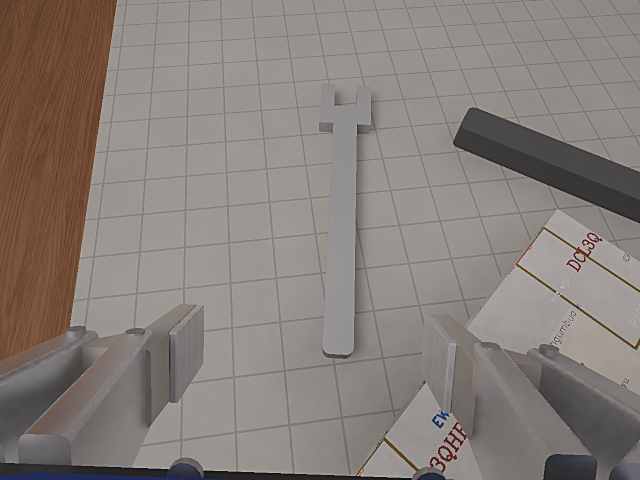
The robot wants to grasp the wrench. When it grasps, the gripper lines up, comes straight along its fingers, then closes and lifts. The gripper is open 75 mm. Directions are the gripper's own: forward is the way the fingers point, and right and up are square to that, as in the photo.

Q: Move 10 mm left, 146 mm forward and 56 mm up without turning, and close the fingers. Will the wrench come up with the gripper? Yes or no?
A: Yes

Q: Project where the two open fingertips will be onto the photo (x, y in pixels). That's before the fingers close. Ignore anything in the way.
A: [248, 177] and [360, 181]

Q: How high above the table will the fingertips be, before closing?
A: 10 mm

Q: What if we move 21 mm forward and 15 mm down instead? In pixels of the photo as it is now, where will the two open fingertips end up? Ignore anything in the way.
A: [218, 352] and [407, 360]

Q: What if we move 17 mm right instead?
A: [253, 336] and [470, 344]
